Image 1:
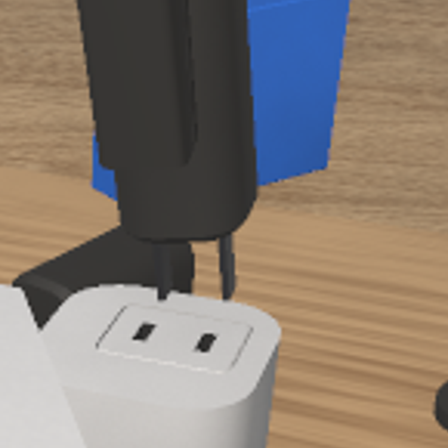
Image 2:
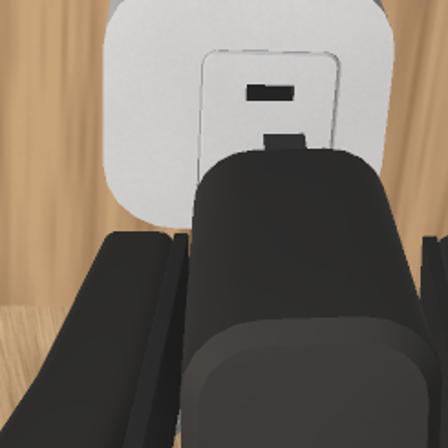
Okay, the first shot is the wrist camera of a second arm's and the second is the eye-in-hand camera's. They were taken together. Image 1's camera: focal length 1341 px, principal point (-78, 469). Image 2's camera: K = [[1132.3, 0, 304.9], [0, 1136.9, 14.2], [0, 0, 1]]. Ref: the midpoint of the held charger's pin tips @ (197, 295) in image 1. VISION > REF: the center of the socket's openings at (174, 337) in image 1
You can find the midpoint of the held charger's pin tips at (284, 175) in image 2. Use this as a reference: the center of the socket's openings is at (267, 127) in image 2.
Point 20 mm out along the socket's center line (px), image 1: (181, 245)
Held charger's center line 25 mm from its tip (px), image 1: (186, 175)
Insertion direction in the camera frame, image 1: [0.04, 0.83, 0.56]
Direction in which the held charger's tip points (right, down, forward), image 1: [0.19, 0.83, 0.52]
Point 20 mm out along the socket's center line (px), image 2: (276, 196)
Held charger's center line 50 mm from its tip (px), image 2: (304, 354)
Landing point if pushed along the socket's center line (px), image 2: (279, 146)
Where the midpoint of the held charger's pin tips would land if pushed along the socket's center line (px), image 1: (193, 335)

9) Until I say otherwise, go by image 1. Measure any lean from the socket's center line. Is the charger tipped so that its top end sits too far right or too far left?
left

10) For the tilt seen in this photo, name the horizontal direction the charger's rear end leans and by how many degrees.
Left, 9°

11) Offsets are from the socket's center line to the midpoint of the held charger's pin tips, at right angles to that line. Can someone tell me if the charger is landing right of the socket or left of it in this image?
It's landing right of it.

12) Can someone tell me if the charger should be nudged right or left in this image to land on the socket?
It should be nudged left.

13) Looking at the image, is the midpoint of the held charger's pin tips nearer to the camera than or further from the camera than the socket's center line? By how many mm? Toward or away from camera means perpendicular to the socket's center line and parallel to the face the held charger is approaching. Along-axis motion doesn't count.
Further, 1.3 mm

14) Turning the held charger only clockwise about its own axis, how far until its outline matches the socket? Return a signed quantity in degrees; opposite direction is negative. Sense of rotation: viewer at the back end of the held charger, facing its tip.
3

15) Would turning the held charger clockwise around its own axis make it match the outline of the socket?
Yes

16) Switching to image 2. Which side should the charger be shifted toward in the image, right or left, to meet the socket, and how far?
Left, 1.5 mm

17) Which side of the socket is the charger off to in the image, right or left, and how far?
Right, 1.5 mm
